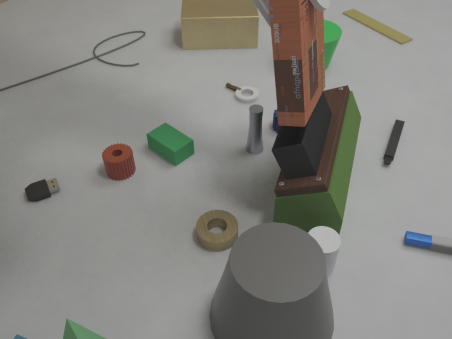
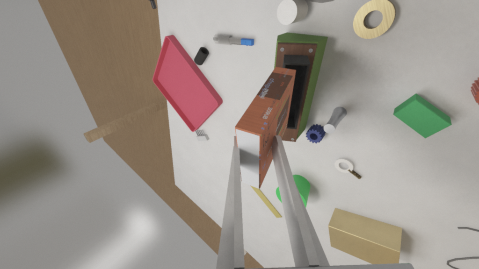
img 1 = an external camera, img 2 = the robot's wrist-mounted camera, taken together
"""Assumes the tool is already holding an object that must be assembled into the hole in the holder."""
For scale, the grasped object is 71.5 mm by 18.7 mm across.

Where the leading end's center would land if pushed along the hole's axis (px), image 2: [282, 95]
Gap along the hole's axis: 10.2 mm
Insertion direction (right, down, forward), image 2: [0.19, -0.59, 0.78]
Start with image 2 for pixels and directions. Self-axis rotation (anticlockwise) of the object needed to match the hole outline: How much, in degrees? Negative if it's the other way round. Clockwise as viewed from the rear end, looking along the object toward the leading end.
0.0
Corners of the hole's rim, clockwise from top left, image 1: [294, 92], [317, 87], [300, 143], [274, 147]
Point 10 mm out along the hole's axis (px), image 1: [292, 105]
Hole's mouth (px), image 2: [290, 99]
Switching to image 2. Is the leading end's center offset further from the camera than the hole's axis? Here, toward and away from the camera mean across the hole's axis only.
No
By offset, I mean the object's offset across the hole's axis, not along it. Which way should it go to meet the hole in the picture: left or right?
Right
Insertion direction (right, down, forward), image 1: [0.43, 0.74, 0.52]
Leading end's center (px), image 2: [282, 99]
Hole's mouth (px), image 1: [297, 115]
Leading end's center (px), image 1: [303, 105]
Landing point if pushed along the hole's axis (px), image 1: [308, 116]
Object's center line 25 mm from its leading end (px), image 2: [274, 114]
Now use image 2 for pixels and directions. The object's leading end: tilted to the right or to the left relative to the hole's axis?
Right
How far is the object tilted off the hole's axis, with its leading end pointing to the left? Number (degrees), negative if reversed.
-16.5
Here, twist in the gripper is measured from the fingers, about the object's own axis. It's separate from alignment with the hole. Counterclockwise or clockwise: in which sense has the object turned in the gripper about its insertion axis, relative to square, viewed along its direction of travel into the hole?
Counterclockwise
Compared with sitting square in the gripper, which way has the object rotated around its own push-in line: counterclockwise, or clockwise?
It has rotated counterclockwise, by 5.7 degrees.
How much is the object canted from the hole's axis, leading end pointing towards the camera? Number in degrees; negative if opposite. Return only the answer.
8.5
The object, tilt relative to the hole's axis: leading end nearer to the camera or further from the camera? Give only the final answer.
Nearer
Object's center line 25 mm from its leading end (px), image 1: [302, 73]
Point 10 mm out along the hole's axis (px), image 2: [291, 103]
